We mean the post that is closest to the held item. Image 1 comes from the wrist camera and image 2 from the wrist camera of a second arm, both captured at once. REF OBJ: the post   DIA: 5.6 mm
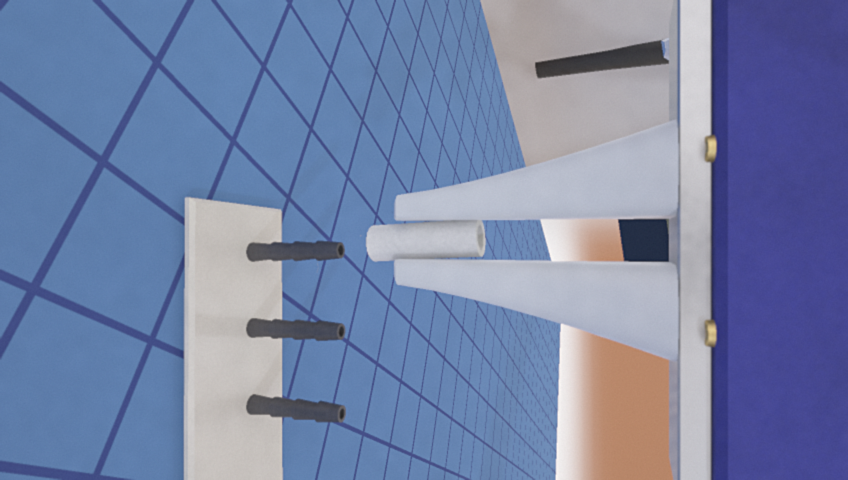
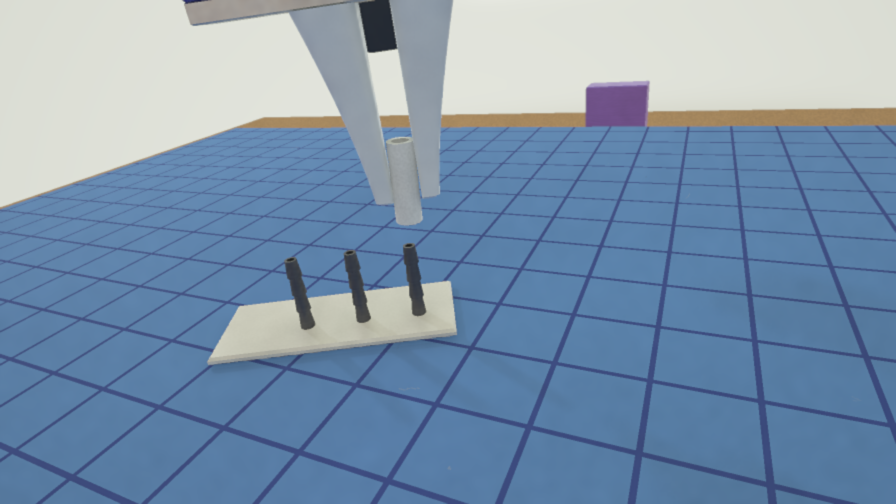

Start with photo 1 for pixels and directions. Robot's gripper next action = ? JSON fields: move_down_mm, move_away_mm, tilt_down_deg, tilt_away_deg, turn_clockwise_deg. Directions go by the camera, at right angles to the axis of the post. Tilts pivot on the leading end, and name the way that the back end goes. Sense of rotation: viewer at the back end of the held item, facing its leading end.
{"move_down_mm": 1.6, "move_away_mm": -0.3, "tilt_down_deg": 2, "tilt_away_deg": 0, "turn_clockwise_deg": 0}
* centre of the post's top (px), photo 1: (340, 250)
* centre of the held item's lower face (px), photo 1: (373, 243)
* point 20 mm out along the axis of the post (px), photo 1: (411, 248)
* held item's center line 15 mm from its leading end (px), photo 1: (428, 240)
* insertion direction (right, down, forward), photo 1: [-0.93, 0.03, 0.35]
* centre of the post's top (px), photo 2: (408, 245)
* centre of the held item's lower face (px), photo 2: (409, 220)
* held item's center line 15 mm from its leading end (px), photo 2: (404, 179)
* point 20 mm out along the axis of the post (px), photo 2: (400, 192)
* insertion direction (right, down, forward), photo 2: [0.11, 0.89, 0.44]
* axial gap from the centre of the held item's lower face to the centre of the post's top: 9 mm
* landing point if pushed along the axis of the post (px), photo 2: (413, 245)
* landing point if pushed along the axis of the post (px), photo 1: (341, 244)

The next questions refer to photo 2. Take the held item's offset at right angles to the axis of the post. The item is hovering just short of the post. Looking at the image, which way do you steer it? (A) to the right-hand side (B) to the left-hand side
B
